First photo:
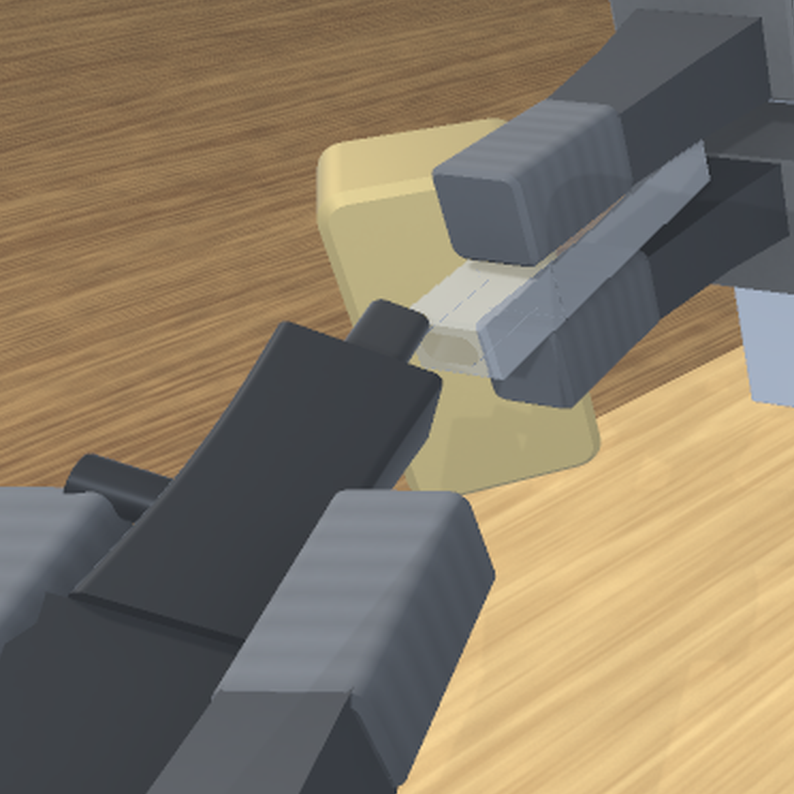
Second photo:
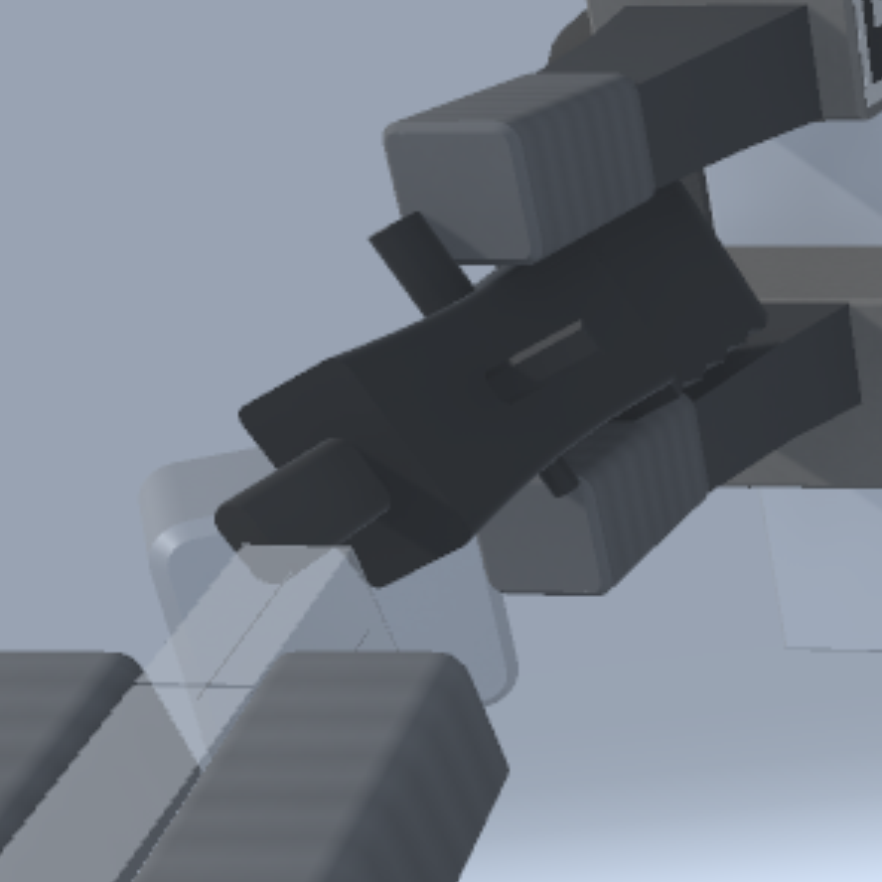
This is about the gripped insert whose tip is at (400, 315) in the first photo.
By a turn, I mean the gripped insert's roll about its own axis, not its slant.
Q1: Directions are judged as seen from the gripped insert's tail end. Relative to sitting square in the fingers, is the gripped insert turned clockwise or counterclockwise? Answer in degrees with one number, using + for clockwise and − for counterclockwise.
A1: 26
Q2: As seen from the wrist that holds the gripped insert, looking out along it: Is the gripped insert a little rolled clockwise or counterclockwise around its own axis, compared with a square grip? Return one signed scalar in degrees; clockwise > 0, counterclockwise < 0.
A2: 26
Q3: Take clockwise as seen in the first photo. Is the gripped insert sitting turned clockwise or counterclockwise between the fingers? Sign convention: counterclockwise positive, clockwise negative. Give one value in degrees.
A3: -26
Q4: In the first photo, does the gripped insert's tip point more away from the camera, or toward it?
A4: Away
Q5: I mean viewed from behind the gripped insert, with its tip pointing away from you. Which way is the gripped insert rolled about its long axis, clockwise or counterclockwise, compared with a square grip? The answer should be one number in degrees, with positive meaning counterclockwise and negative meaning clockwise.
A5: -26
